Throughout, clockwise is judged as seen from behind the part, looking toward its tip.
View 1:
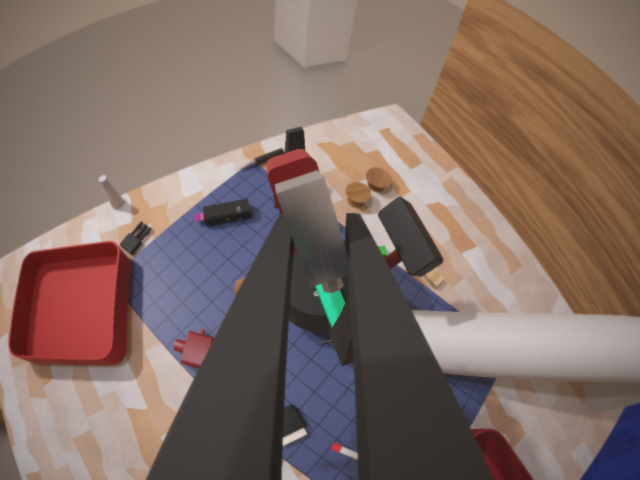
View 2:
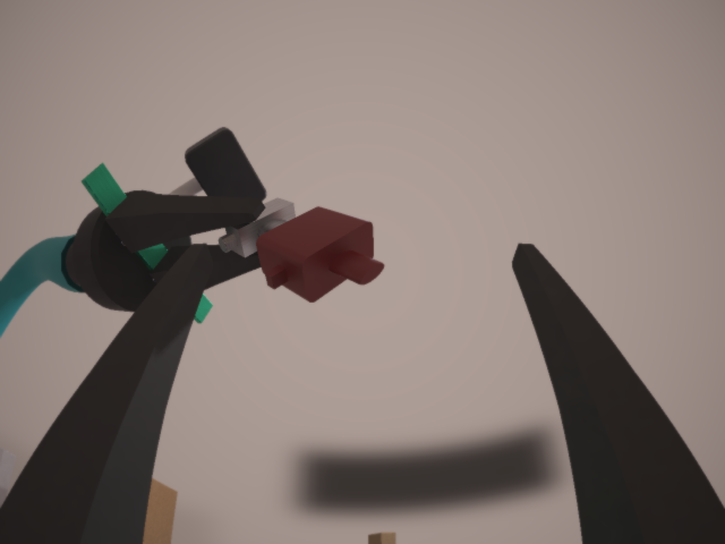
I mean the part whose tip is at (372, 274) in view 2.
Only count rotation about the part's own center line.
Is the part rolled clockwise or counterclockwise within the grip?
counterclockwise
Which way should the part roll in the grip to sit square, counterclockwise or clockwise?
clockwise
